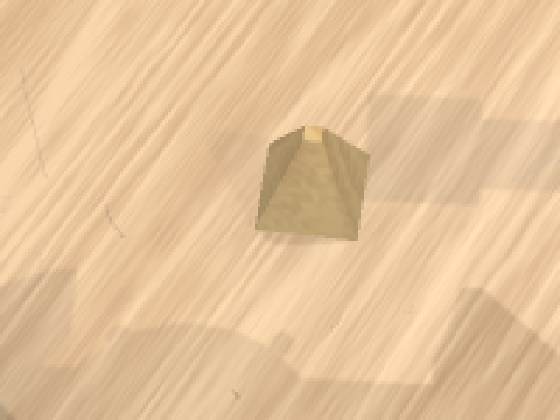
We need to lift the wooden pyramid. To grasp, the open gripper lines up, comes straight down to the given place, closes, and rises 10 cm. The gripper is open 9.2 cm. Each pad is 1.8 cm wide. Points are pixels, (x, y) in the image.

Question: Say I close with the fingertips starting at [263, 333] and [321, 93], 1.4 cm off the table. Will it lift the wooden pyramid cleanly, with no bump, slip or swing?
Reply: Yes
